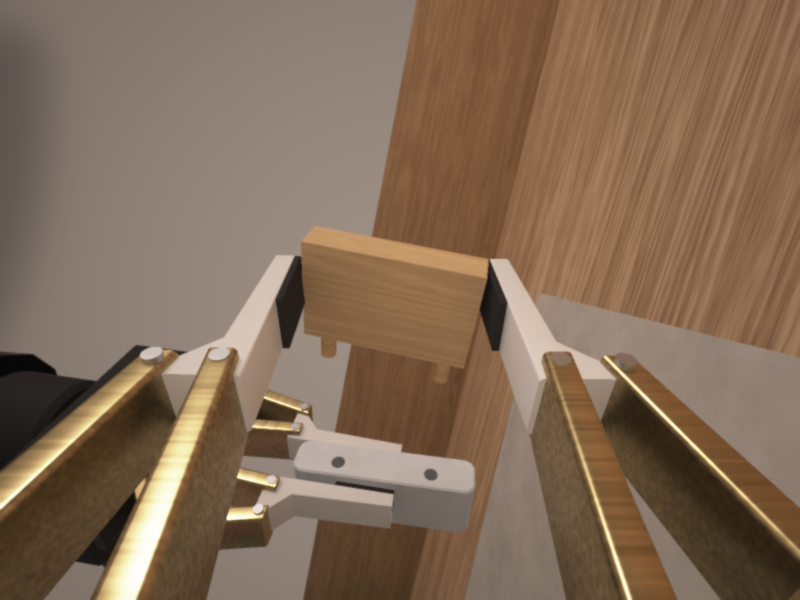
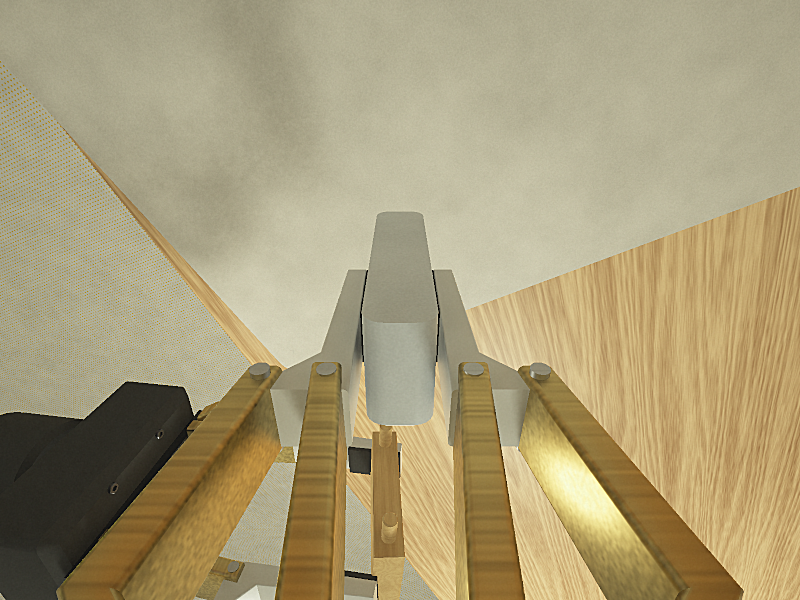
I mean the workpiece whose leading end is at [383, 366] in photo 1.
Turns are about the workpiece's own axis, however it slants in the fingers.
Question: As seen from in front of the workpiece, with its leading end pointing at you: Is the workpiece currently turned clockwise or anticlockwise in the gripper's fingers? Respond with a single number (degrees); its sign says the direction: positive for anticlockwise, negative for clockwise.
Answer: 12
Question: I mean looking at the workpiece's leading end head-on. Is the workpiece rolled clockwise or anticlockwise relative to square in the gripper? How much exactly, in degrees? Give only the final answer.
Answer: anticlockwise, 12 degrees
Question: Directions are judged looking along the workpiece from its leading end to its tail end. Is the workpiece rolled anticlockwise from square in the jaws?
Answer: yes
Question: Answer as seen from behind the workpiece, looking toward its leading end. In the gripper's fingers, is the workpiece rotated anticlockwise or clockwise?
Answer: clockwise
